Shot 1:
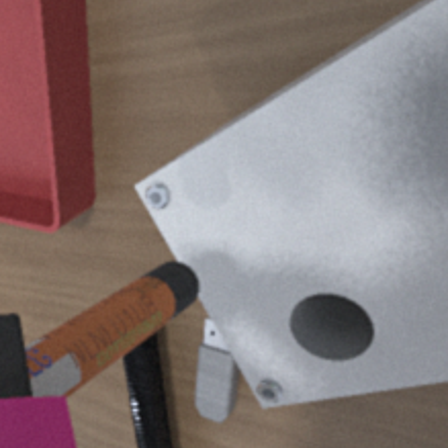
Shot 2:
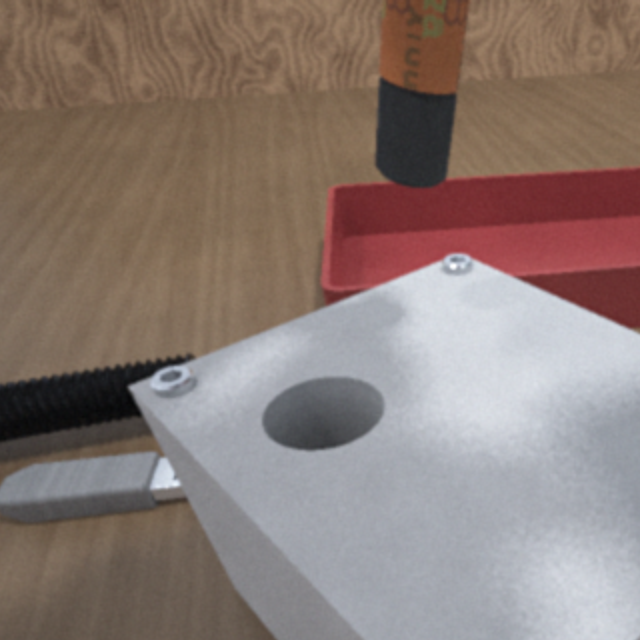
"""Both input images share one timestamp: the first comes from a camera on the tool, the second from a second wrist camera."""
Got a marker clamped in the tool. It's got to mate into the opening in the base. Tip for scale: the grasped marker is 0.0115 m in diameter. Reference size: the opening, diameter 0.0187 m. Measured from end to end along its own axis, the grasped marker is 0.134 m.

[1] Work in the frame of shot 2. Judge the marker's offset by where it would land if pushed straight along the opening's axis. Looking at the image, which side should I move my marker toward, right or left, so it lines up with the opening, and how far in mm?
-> Left, 19 mm
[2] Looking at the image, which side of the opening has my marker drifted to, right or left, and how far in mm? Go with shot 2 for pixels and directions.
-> Right, 19 mm
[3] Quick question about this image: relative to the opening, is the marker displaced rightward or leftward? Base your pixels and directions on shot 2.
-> It's displaced rightward.
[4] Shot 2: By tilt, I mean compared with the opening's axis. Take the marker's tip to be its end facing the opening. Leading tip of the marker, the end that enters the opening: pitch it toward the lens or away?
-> Toward the lens
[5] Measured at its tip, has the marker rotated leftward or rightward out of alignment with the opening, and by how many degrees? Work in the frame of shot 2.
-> Leftward, 11°
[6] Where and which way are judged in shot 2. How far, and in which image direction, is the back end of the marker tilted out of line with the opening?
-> 11° to the right
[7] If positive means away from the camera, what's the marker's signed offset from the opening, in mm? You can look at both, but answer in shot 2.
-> +26 mm
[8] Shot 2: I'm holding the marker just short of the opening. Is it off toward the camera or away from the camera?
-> It's off away from the camera.
